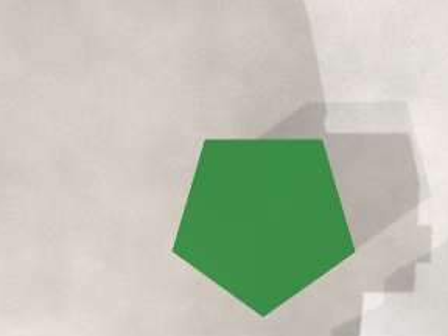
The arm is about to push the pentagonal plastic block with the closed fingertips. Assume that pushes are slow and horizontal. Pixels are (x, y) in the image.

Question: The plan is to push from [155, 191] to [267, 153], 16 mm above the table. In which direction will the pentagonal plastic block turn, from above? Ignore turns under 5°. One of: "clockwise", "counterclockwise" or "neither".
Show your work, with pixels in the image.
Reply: In the image, it goes mostly right.
The center of mass is at [265, 222].
The push's line passes above the center of mass.
Pushing right, above the center of mass, turns it clockwise.
Answer: clockwise
